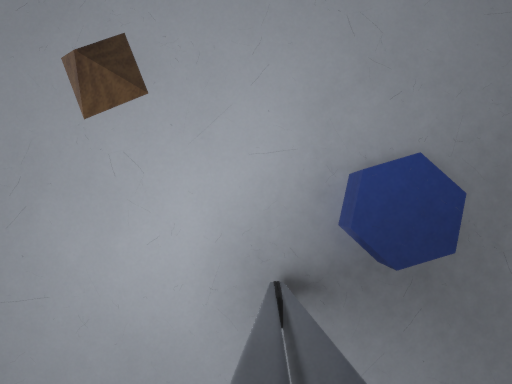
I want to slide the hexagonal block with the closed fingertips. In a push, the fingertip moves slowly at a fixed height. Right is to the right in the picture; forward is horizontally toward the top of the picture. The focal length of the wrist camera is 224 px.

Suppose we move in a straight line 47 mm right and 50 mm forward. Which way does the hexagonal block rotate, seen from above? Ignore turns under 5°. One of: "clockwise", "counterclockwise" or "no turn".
clockwise
